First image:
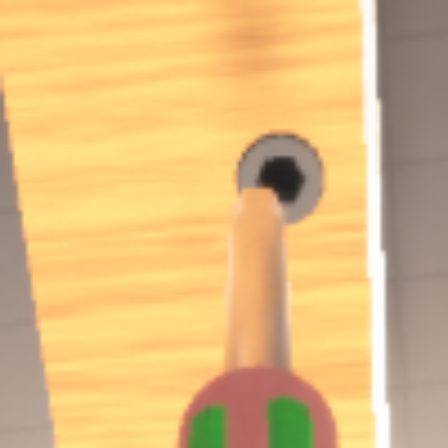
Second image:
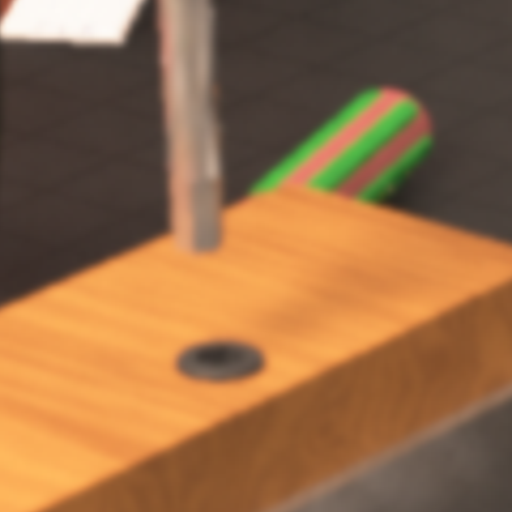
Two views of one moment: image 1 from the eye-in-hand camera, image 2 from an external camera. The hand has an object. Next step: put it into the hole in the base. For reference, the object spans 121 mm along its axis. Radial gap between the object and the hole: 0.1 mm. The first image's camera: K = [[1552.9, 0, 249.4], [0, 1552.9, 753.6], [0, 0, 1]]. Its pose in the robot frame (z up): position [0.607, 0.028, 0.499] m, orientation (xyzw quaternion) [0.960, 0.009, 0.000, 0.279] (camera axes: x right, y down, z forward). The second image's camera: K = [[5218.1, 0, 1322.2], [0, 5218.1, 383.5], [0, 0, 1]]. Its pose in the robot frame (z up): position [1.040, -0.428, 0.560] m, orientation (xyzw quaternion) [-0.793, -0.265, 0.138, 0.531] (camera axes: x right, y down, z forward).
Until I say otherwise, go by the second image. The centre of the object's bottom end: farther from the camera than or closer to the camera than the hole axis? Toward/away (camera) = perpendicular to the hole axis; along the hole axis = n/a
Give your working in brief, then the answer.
The second image: tip at [199, 247], hole at [220, 355]
The first image: tip at [257, 210], hole at [280, 181]
Let g be the gap along the axis, d the offset away from the second image's camera, and s the offset to the right in the second image
s ≈ -2.1 mm
In the second image it looks 13.1 mm out along the axis: 0.92 g + 0.4 d = 13.1
In the first image it looks 2.9 mm out along the axis: 0.21 g - 0.73 d - 0.64 s = 2.9
Solving: g = 13.5 mm, d = 1.7 mm
So: Farther

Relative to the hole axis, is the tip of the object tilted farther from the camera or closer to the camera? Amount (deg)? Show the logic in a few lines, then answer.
Tip at [199, 247]
30 mm back along its center line: [186, 15]
If it were straight, that would be at [194, 12]
The difference has a component of 2.7 px closer to the camera
At about 2.86 px/mm, that's 2.7 / 2.86 = 0.9 mm
Its tail end leans asin(0.9 / 30) = 2° that way, so its tip points farther from the camera
So: Farther, 2°

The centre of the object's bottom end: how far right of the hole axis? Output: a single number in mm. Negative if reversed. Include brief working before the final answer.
Tip at [199, 247], hole at [220, 355]
Gap along the axis ≈ 13.5 mm
Pushed straight in, it lands at [202, 350]
Its miss has a component of 17.9 px left
Scale that way ≈ 8.4 px/mm
Offset = 17.9 / 8.4 = 2.1 mm
So: -2.1

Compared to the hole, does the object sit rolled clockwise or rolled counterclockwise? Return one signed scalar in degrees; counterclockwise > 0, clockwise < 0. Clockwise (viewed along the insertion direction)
-4

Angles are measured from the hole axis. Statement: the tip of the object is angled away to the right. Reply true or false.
true

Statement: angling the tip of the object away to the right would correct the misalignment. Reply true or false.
false

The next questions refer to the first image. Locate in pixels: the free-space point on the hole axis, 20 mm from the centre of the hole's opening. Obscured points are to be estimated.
[282, 222]

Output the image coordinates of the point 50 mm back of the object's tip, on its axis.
[257, 373]

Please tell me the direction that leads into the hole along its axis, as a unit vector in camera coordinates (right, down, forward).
[0.00, -0.54, 0.84]

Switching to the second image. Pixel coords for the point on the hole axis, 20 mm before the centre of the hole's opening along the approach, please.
[216, 202]

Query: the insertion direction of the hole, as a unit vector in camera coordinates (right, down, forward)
[-0.06, 0.92, 0.40]

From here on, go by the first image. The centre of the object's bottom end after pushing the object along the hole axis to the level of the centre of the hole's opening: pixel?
[257, 183]

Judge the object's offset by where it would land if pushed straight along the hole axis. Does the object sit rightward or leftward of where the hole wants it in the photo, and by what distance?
Leftward, 2.8 mm

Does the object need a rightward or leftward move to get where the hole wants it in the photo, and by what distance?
Rightward, 2.8 mm

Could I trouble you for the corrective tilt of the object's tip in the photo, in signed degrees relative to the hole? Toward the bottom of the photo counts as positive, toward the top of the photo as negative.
+2°
